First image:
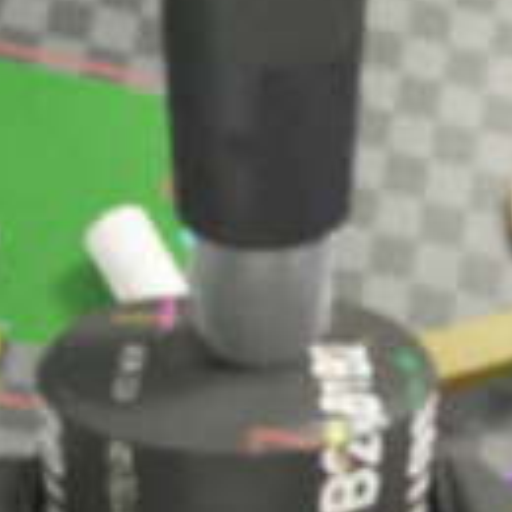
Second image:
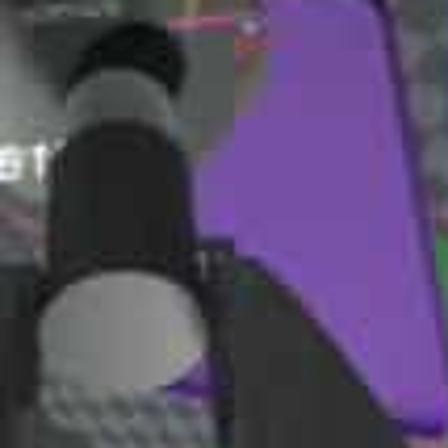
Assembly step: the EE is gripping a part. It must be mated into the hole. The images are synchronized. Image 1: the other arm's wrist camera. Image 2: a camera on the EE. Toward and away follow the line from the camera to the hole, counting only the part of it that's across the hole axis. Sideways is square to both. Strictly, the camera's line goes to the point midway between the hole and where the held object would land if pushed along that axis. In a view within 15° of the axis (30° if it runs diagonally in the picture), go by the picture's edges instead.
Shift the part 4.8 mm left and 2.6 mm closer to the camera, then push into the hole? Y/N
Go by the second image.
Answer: No. That move goes the wrong way. Swing the part's tail end 15 degrees right and 10 degrees farther from the camera, pivoting on its leading end. Move the part 4.8 mm right and 2.6 mm closer to the camera. Then slide it straight in.
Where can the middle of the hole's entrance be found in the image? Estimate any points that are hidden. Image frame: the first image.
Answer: [231, 341]
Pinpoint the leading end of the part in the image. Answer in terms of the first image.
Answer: [261, 331]
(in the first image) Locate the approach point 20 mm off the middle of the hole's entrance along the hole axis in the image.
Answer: [231, 213]
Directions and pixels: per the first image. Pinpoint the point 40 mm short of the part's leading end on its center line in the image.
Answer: [262, 78]
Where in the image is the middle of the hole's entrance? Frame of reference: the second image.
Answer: [129, 78]
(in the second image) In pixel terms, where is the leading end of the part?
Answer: [117, 108]
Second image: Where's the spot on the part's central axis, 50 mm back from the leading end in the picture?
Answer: [122, 283]
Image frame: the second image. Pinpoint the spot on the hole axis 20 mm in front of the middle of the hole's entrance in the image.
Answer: [166, 138]
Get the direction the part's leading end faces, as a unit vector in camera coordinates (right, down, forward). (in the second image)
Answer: [0.00, -0.68, 0.73]
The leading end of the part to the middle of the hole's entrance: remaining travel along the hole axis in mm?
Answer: 2.7 mm
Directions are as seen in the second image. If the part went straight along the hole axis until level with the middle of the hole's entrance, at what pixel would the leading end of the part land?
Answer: [113, 100]
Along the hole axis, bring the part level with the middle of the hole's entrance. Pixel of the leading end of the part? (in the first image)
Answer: [261, 348]
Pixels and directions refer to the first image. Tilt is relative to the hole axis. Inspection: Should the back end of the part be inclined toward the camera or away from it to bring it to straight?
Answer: The back end should be inclined 18° away from the camera.
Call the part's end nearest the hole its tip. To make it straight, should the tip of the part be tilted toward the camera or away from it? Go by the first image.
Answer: The tip should be tilted 18° toward the camera.
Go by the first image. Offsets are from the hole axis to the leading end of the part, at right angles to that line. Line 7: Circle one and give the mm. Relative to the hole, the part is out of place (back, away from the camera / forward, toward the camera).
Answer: Forward, toward the camera, 2.8 mm
